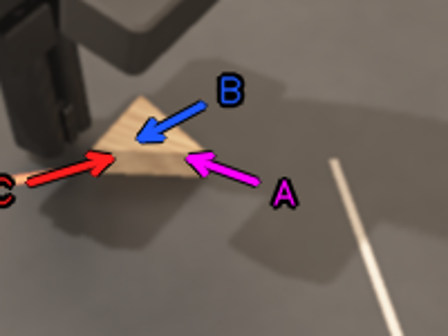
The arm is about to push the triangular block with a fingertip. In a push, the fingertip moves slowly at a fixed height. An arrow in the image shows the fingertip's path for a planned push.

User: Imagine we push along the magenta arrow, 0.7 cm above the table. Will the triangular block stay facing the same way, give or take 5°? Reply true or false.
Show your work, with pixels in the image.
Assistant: The push goes from [255, 182] to [191, 158].
In the image, it goes mostly left.
The center of mass is at [147, 143].
The push's line passes through the center of mass.
Pushing left, through the center of mass, slides it with almost no turn.
Answer: true
